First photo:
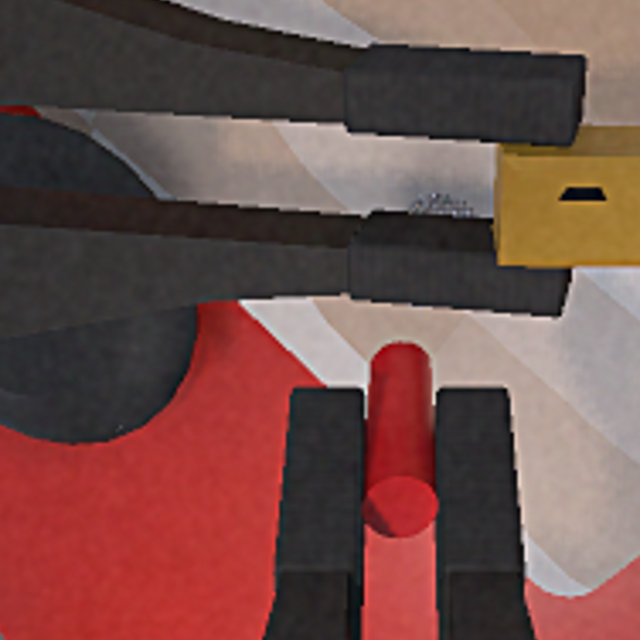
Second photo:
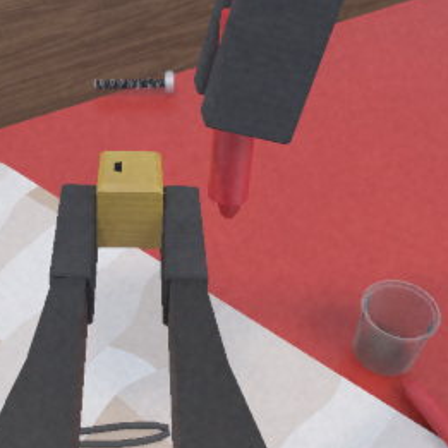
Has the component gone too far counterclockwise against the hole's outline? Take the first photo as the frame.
Yes

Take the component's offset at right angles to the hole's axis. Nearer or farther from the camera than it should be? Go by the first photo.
farther

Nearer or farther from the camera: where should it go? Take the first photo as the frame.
nearer

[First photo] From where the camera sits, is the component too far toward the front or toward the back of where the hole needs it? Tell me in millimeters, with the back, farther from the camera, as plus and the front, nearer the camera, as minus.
+18.2 mm

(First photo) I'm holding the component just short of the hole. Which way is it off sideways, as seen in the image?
Left.
